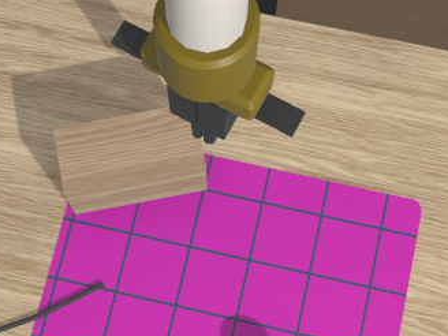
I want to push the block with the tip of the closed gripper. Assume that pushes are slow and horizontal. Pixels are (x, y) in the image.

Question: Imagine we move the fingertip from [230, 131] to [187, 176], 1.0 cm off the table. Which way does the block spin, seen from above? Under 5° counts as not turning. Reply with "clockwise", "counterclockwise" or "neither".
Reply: clockwise
